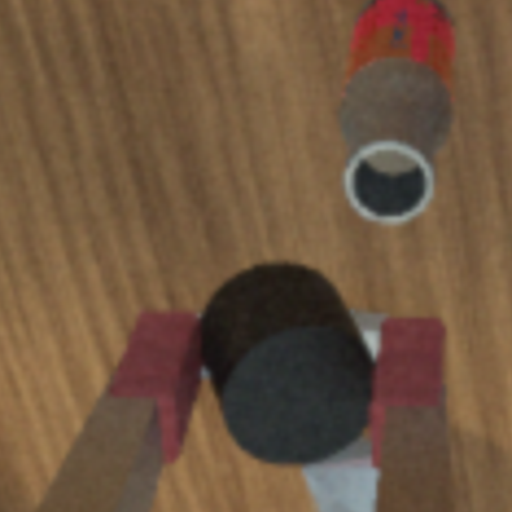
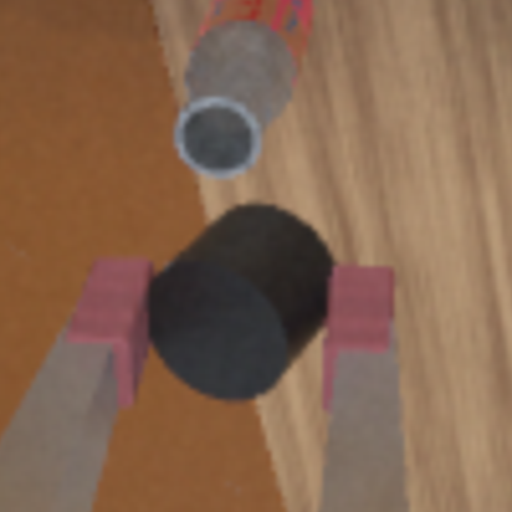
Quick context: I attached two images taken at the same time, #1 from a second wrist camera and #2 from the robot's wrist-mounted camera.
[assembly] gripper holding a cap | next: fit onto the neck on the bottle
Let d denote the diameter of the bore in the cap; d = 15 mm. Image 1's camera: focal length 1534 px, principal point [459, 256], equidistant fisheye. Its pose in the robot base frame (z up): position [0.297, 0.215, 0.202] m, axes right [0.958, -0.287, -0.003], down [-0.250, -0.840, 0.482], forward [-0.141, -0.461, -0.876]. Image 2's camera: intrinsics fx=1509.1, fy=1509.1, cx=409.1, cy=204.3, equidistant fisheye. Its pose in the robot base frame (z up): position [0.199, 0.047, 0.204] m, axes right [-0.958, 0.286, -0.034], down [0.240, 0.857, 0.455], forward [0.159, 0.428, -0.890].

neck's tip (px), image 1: [389, 183]
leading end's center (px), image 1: [272, 329]
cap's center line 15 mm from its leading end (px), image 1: [301, 395]
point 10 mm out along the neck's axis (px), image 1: [385, 216]
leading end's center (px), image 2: [272, 270]
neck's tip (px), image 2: [217, 139]
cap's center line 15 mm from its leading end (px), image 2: [215, 330]
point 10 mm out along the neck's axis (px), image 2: [207, 168]
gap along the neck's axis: 39.1 mm
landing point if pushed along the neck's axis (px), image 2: [302, 138]
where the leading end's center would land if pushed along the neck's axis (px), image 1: [301, 185]
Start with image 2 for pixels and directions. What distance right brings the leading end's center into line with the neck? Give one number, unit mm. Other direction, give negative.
-11.9
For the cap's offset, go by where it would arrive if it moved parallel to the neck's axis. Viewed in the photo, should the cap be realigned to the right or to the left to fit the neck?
Left
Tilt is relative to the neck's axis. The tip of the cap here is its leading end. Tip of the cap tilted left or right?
Right
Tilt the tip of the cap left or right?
Left
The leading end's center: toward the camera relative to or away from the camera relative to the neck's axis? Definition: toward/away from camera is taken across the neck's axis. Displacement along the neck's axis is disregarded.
toward
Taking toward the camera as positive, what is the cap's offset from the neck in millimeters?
4.0 mm
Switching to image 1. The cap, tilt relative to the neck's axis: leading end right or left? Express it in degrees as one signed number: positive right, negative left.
-19
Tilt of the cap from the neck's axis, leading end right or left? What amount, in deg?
left, 19°
